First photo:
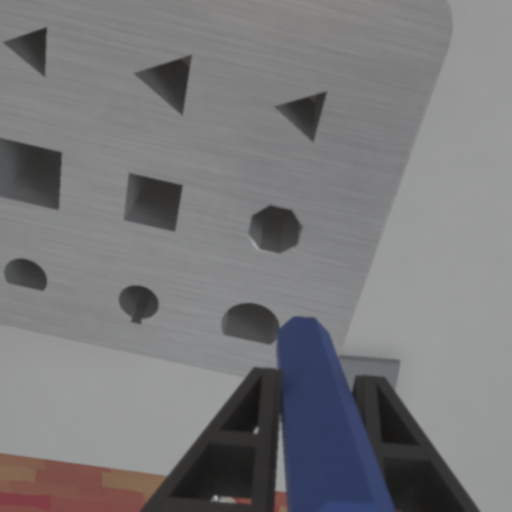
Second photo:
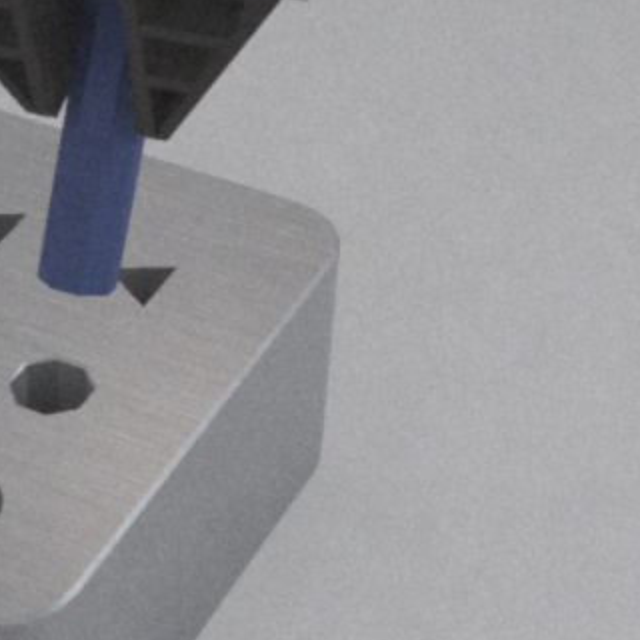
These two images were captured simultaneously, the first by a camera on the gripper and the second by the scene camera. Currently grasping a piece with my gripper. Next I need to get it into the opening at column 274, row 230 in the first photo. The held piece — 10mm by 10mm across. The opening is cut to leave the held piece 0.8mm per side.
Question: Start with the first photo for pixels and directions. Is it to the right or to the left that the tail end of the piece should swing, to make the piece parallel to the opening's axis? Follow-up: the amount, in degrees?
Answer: left, 3°
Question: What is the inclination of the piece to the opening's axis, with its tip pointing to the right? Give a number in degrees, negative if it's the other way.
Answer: -3
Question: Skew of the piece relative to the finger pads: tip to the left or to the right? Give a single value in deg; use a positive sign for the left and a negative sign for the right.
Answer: 3
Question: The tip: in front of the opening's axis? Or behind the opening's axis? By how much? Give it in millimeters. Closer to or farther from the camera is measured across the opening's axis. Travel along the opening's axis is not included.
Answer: behind, 8.7 mm
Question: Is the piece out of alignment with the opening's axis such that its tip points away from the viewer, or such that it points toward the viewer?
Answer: away
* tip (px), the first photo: (302, 341)
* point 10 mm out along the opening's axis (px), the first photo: (271, 253)
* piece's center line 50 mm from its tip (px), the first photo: (330, 474)
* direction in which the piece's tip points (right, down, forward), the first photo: [-0.01, -0.14, 0.99]
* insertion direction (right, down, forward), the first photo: [0.08, -0.49, 0.87]
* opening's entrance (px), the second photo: (51, 385)
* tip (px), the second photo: (76, 282)
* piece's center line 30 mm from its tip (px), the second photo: (116, 60)
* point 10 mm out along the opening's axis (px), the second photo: (50, 332)
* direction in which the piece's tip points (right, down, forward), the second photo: [-0.16, 0.89, 0.44]
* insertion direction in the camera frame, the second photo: [0.03, 0.71, 0.71]
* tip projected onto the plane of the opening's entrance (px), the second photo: (79, 434)
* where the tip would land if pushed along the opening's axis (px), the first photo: (305, 266)
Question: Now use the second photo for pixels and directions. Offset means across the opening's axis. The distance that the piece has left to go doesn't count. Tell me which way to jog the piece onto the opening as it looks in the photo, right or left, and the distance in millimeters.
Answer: Left, 3.9 millimeters
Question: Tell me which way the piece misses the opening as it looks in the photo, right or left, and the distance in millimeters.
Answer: Right, 3.9 millimeters
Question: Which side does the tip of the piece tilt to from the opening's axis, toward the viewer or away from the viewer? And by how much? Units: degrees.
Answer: toward, 19°
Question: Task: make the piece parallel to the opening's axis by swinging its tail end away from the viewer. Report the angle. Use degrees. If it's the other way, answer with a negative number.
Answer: -19
